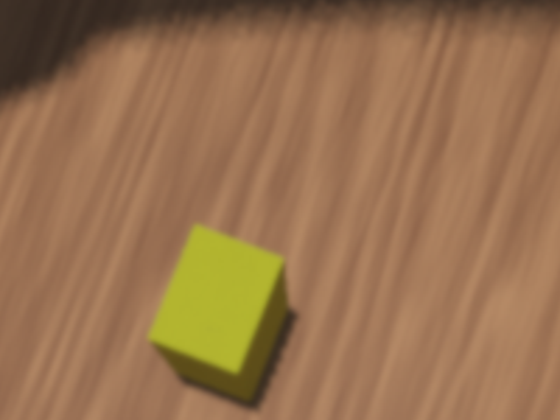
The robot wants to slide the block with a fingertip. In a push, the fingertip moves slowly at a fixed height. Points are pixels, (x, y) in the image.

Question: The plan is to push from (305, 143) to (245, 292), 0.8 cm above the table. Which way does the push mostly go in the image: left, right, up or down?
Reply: down

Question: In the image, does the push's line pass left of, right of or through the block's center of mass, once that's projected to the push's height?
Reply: Through it

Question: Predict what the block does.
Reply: It slides along with almost no turn.
